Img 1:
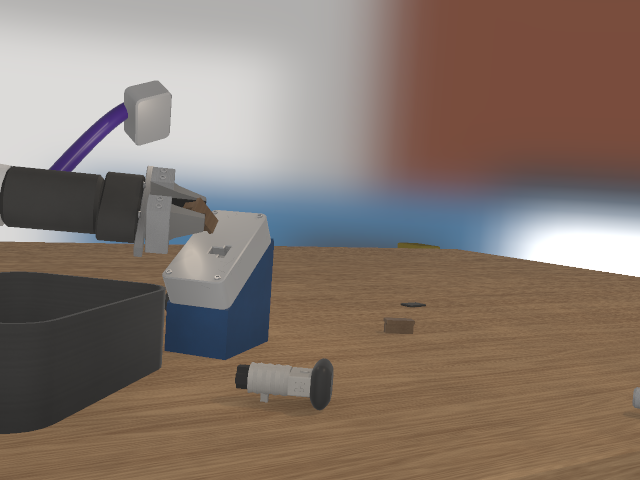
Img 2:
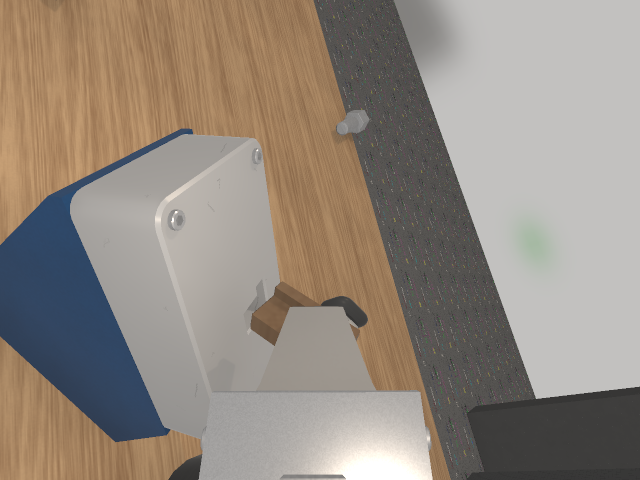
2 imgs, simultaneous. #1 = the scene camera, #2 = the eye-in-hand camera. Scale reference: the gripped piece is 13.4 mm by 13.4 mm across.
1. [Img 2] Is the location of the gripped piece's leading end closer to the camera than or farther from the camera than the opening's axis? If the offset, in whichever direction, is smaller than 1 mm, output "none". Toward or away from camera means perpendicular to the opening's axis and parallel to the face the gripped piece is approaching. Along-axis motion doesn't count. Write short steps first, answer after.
Img 2: leading end at (265, 308), opening at (257, 308)
Img 1: leading end at (209, 228), opening at (218, 250)
Let g be the gap along the axis, d the offset away from img 2's camera, and s the offset downward in img 2
s ≈ -0.7 mm
In img 2 it looks 2.3 mm out along the axis: 0.91 g + 0.42 d = 2.3
In img 1 it looks 19.1 mm out along the axis: 0.83 g - 0.54 d - 0.11 s = 19.1
Solving: g = 11.0 mm, d = -18.3 mm
Answer: Closer

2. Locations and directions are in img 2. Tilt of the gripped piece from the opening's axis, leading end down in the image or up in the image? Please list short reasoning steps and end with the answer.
Leading end at (265, 308)
10 mm back along its center line: (291, 326)
If it were straight, that would be at (296, 314)
The difference has a component of 12.3 px down in the image
At about 3.52 px/mm, that's 12.3 / 3.52 = 3.5 mm
Its rear end leans asin(3.5 / 10) = 20° that way, so its leading end points up in the image
Answer: Up

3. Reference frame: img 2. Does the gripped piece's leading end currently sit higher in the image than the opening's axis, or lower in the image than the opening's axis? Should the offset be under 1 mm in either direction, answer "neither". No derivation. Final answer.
neither

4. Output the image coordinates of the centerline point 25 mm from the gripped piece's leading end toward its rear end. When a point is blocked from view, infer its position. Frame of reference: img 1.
(192, 206)

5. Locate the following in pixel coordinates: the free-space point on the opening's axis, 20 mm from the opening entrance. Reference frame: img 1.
(213, 229)

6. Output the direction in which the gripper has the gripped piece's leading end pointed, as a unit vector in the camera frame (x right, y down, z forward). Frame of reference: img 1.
[0.41, 0.64, 0.65]

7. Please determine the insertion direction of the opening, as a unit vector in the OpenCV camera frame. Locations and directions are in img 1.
[0.12, 0.82, 0.56]

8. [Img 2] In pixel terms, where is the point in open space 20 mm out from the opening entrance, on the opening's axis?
(310, 319)

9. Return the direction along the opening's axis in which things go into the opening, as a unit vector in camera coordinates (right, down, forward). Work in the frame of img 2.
[-0.94, -0.13, 0.31]

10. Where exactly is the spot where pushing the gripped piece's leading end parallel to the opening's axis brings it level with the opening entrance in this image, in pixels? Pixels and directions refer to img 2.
(232, 301)

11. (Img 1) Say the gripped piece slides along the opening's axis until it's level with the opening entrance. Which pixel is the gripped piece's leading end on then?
(211, 239)

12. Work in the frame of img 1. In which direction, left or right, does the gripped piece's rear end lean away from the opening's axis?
Left

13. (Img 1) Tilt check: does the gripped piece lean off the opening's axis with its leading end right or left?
Right
